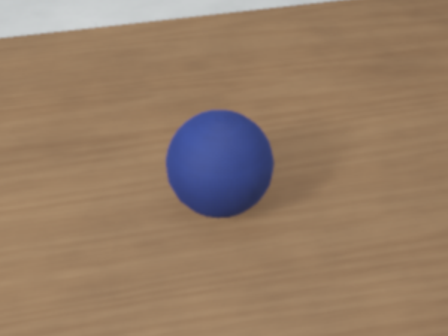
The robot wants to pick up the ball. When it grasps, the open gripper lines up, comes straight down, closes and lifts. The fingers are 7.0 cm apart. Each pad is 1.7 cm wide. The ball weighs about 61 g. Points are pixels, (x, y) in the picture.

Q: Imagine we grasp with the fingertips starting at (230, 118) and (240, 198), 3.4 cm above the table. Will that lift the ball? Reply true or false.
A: true
